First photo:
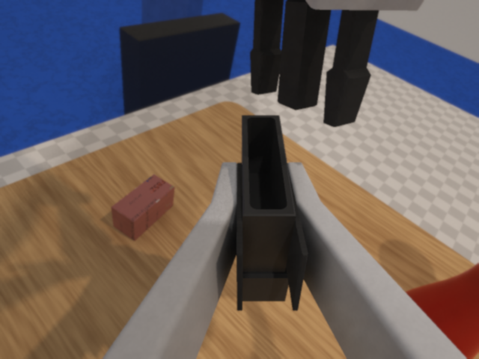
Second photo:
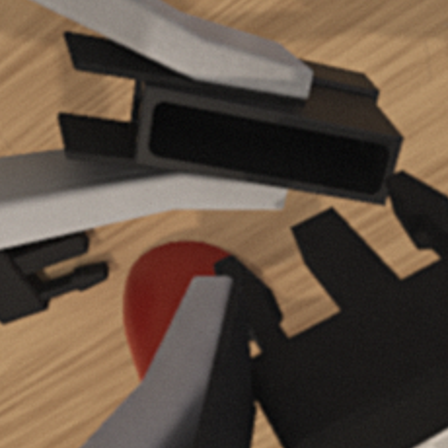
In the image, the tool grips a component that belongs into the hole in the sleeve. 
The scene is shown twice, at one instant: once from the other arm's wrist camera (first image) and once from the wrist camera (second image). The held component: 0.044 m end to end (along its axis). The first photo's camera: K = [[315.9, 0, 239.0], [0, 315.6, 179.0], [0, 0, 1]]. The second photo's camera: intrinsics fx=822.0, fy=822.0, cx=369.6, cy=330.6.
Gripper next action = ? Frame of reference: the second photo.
Swing the component's back end 11.2 deg to the left and 8.4 deg toward the viewer, pivoting on its leading end. Roll it 32.5 deg clockwise, as seen from its back end. Shift the component 1.9 mm to the left and 11.2 mm toward the viewer. Then slide it straight in.
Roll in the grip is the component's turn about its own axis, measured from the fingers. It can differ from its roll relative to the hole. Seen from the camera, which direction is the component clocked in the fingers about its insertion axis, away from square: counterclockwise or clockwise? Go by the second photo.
counterclockwise
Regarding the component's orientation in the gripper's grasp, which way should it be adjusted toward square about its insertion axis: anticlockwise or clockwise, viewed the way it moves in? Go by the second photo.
Clockwise
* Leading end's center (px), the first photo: (296, 105)
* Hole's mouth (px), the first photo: (264, 156)
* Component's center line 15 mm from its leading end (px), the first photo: (303, 45)
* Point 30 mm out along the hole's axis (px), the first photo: (272, 48)
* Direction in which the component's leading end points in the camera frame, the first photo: [-0.02, 0.86, 0.51]
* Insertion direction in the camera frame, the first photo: [0.00, 0.71, 0.70]
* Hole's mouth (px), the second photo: (273, 150)
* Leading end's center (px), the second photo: (317, 234)
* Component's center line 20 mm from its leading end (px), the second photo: (371, 297)
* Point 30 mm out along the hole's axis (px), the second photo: (298, 221)
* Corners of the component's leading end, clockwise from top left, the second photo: (211, 264), (403, 168), (414, 207), (229, 301)
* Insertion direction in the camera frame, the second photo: [-0.21, -0.50, 0.84]
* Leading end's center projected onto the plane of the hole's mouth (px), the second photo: (306, 207)
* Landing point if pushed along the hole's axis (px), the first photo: (291, 139)
